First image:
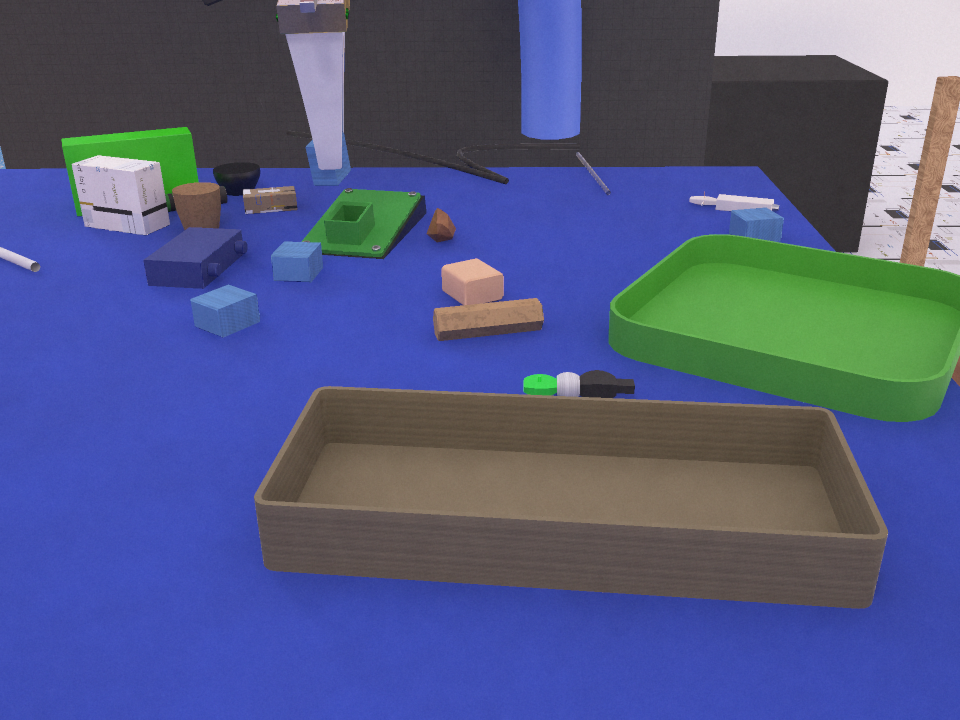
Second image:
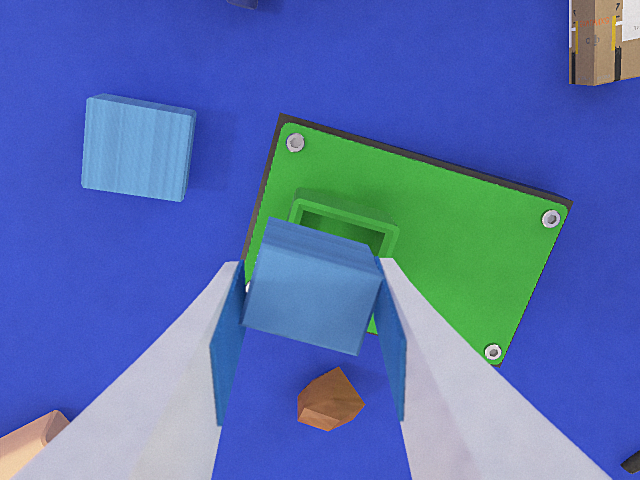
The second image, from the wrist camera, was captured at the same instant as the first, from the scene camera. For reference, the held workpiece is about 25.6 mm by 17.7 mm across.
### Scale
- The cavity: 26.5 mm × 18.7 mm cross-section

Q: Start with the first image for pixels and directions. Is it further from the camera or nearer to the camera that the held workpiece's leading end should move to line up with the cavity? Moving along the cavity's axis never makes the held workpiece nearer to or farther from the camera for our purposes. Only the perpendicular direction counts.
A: Further
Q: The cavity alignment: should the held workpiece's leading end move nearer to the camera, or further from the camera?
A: Further
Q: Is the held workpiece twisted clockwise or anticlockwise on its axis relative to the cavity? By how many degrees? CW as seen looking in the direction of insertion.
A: 0 deg
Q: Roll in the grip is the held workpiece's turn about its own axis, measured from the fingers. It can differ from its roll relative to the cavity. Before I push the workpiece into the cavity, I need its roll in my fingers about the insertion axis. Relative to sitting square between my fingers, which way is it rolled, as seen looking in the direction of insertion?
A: Clockwise
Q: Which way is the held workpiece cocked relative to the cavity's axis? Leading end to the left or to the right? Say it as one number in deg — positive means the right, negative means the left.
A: 3
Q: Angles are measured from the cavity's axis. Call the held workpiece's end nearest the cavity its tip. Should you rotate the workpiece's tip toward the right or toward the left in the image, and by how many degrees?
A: Toward the left, 3°
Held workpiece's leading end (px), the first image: [332, 178]
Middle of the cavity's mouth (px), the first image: [348, 211]
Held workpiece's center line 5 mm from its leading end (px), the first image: [331, 171]
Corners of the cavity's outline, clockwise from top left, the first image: [342, 202], [366, 203], [354, 220], [329, 218]
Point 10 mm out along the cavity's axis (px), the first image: [346, 198]
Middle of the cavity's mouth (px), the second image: [336, 251]
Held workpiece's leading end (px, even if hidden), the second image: [308, 262]
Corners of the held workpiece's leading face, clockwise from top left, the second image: [271, 219], [363, 246], [343, 304], [254, 279]
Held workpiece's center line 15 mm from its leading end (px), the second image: [309, 281]
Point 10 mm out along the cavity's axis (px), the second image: [338, 262]
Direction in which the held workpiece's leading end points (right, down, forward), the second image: [-0.04, -0.23, 0.97]
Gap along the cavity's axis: 29.0 mm
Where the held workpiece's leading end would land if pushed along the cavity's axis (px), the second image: [308, 231]
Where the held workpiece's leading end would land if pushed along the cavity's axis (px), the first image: [338, 217]
